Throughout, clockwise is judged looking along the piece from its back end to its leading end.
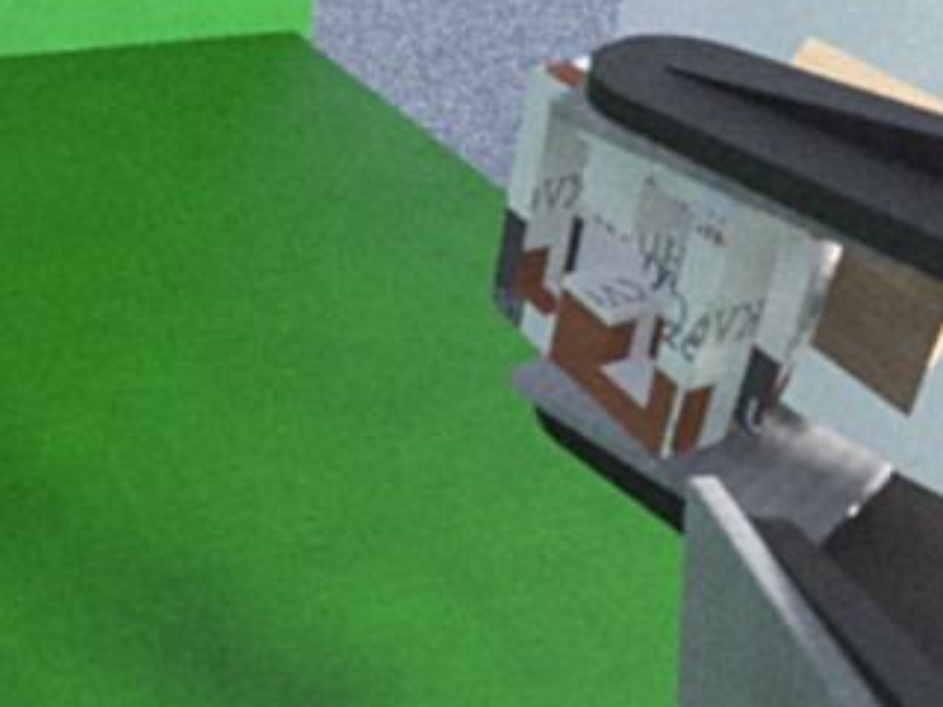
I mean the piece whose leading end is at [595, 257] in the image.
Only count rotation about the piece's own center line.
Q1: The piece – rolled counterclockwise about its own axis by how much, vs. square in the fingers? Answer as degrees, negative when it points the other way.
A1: 0
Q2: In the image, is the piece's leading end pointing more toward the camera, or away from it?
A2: toward
